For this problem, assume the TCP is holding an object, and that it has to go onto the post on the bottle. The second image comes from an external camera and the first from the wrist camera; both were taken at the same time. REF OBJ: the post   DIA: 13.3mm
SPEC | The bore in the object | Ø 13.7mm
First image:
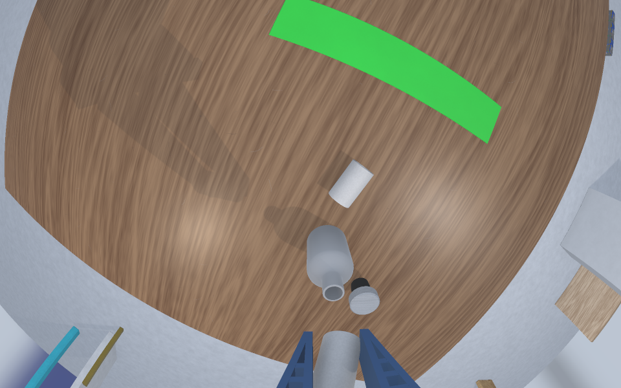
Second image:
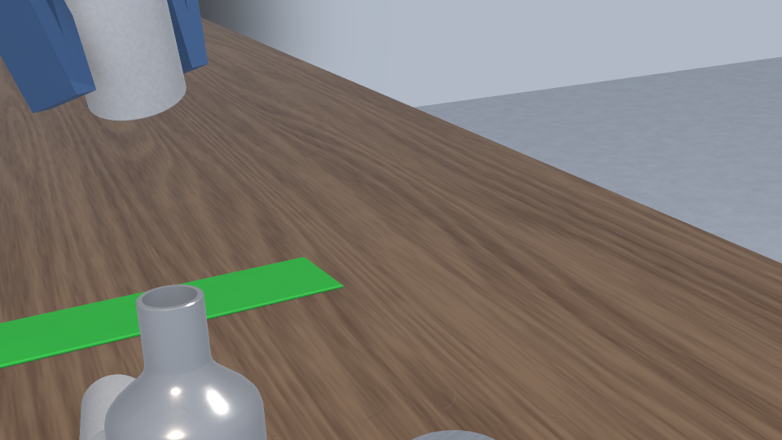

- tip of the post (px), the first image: (333,293)
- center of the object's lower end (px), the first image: (342,340)
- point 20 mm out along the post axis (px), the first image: (336,316)
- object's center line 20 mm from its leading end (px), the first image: (334,377)
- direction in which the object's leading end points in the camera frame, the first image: [0.24, -0.46, 0.86]
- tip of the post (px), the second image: (169,296)
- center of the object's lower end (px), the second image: (137,96)
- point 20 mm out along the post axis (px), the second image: (157,200)
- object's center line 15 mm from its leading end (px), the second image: (118,23)
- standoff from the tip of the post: 39.7 mm
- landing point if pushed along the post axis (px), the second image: (163,292)
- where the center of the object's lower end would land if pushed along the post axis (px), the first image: (334,289)
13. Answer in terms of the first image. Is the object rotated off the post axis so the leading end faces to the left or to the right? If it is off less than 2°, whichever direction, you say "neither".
right
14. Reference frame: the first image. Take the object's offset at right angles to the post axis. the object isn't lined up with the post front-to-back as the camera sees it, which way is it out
forward, toward the camera
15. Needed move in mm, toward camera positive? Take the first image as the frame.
-2.7 mm
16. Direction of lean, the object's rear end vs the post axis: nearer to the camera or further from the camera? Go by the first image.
further
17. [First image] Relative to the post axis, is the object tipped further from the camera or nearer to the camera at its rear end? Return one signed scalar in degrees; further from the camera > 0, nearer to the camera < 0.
+8
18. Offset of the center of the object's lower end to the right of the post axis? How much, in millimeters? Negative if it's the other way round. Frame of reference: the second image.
-1.1
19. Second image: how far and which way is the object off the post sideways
1.1 mm left
